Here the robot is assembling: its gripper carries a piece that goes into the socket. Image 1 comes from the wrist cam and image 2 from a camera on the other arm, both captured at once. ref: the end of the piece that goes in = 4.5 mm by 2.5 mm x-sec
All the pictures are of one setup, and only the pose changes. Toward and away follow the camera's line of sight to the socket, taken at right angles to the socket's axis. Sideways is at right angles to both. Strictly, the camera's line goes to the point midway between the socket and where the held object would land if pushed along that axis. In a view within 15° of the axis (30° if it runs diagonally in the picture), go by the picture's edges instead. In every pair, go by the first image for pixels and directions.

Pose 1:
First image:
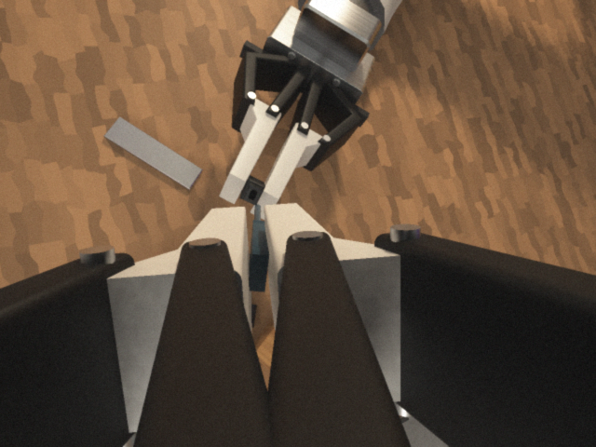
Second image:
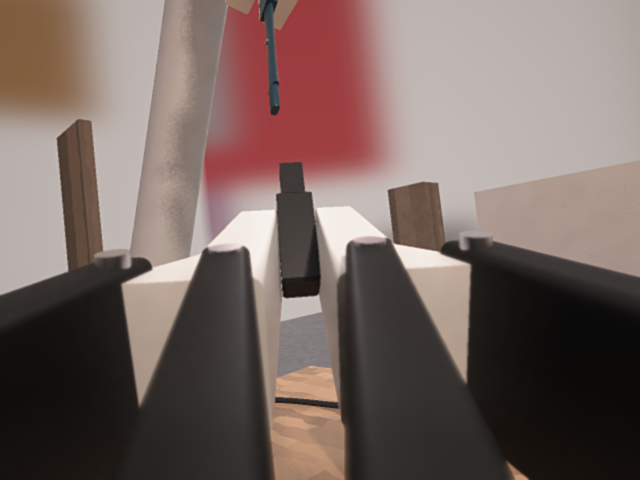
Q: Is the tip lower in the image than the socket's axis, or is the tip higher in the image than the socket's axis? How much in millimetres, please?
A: Lower, 3.0 mm
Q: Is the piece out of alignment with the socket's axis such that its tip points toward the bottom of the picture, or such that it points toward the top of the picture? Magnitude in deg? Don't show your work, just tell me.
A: 0 degrees
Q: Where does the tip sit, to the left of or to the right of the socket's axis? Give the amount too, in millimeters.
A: Right, 1.7 mm
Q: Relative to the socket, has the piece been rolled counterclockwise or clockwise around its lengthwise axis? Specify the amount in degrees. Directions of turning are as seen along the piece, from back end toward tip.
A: Counterclockwise, 19 degrees

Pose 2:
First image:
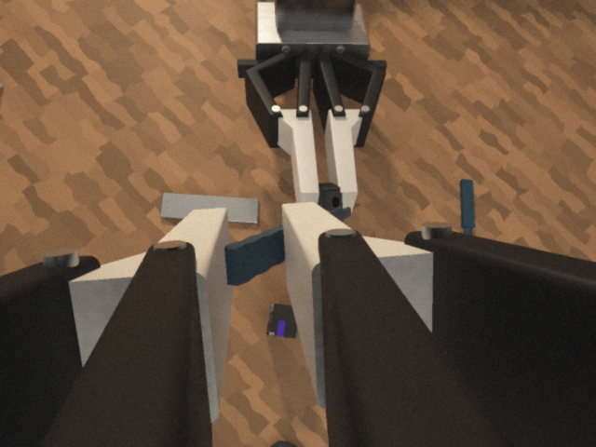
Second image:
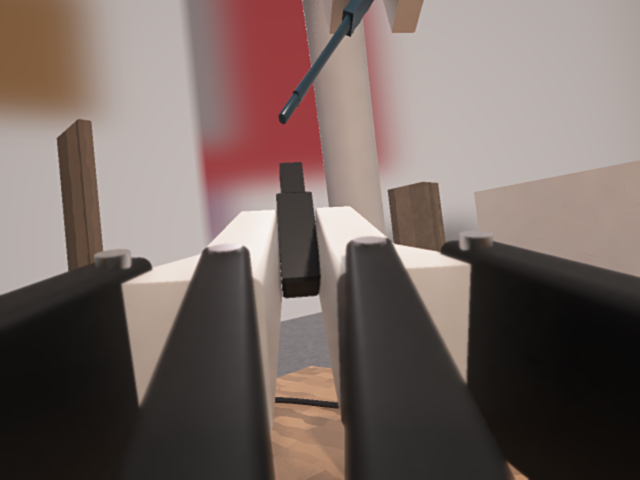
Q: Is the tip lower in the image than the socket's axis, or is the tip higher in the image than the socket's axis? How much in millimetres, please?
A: Lower, 1.0 mm
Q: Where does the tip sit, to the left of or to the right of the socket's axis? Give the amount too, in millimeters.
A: Right, 1.0 mm
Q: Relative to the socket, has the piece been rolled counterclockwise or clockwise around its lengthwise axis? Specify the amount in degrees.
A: 0 degrees

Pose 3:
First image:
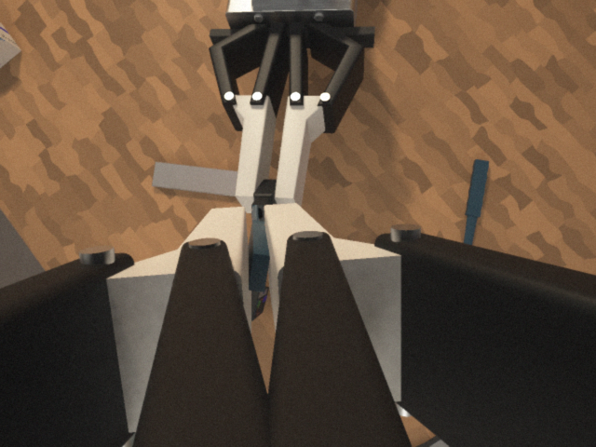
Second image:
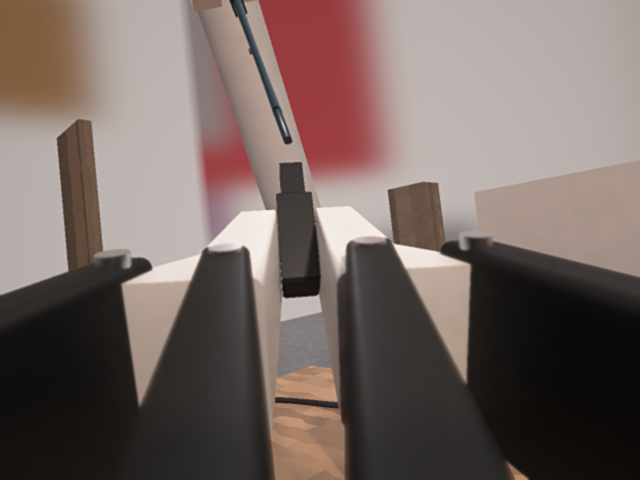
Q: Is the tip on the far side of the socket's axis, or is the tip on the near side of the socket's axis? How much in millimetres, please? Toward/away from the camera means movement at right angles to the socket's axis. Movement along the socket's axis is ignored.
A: Near side, 3.9 mm
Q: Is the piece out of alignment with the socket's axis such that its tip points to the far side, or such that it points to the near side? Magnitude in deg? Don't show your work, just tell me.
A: Far side, 17 degrees
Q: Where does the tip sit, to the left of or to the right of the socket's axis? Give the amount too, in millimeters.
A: Left, 2.4 mm
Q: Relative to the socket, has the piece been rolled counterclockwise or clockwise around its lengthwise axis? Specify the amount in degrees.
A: Clockwise, 13 degrees

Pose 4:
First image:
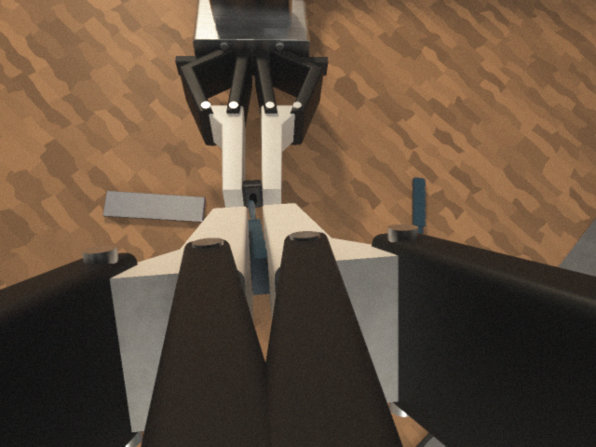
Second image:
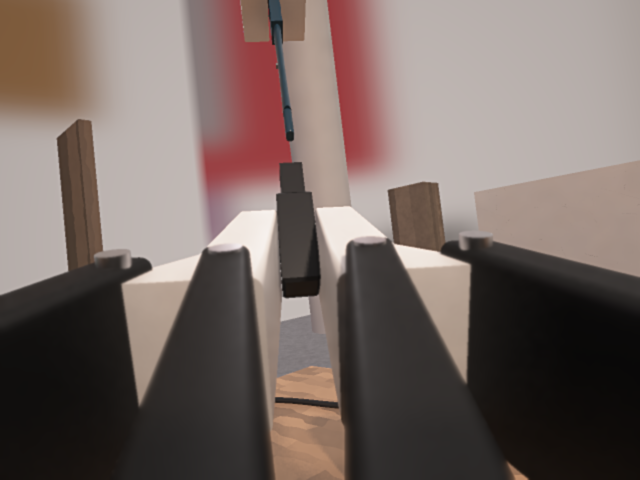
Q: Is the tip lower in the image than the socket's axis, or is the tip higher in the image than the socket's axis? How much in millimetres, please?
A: Lower, 0.9 mm
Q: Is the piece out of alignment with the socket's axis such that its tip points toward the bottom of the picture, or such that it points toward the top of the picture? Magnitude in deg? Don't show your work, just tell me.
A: Up, 2 degrees
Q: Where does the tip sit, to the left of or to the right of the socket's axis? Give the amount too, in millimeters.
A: Left, 0.9 mm
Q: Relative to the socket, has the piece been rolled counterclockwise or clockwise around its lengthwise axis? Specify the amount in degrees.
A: 0 degrees

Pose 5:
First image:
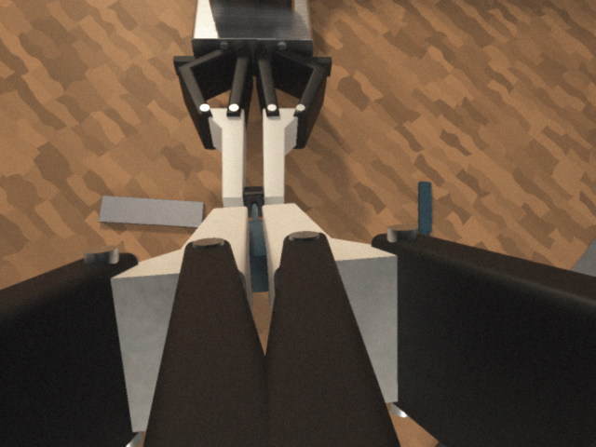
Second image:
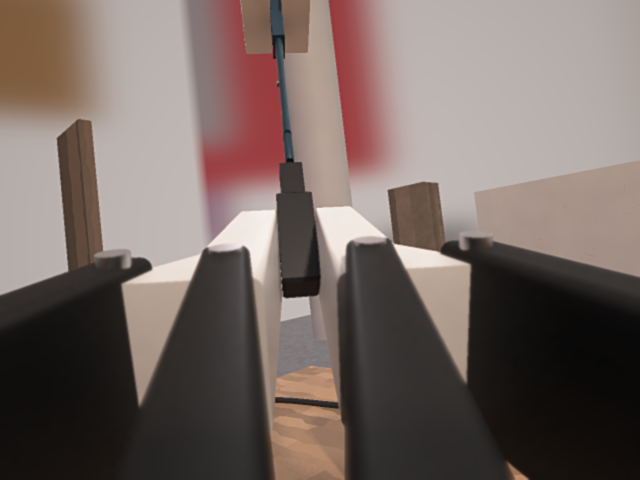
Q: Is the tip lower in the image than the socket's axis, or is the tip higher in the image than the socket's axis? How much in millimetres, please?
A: Higher, 0.2 mm
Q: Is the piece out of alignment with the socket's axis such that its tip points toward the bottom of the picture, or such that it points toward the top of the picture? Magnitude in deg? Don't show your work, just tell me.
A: 0 degrees
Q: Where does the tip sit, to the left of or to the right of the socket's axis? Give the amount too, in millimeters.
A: 0.0 mm
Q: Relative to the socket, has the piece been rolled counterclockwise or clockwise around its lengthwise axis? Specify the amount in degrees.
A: 0 degrees

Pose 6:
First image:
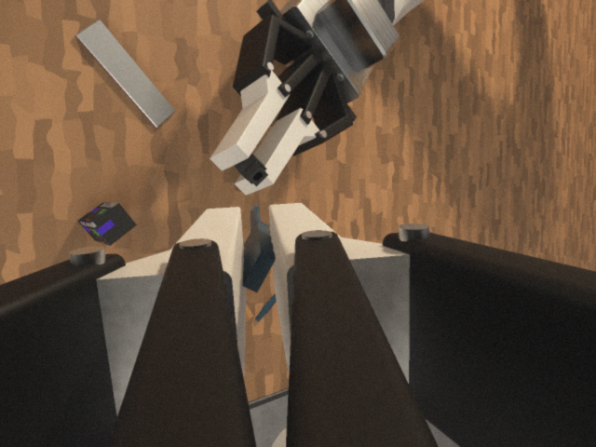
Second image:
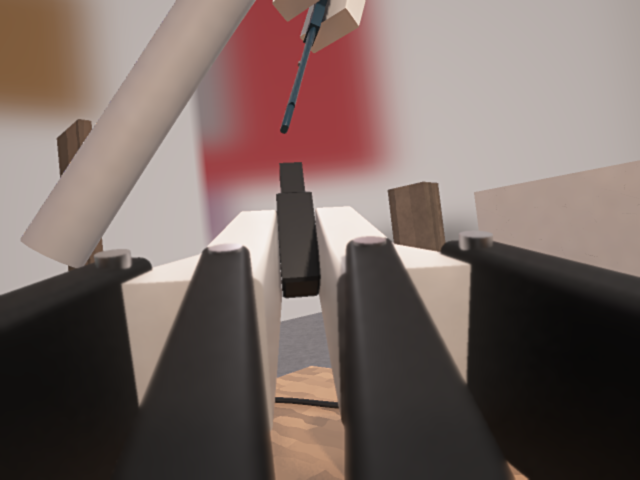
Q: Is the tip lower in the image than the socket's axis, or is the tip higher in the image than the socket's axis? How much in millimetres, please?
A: Lower, 6.9 mm
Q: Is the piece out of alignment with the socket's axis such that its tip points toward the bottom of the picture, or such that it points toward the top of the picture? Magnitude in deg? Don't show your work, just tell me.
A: Down, 11 degrees
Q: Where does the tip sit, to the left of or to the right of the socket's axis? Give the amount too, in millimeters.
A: Left, 7.5 mm
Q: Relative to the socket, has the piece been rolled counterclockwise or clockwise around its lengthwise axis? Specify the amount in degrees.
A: Counterclockwise, 16 degrees
